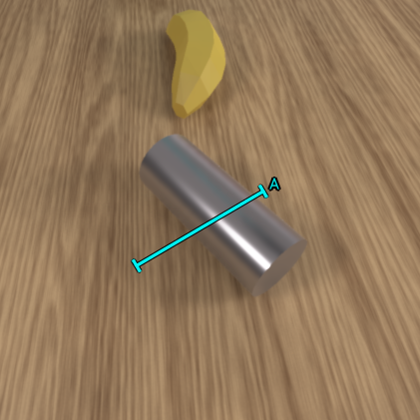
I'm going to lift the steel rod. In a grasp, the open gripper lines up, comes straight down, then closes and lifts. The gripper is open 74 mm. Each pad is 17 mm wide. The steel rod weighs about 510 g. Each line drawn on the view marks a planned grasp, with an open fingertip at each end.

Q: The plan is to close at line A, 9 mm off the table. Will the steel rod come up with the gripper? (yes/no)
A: yes
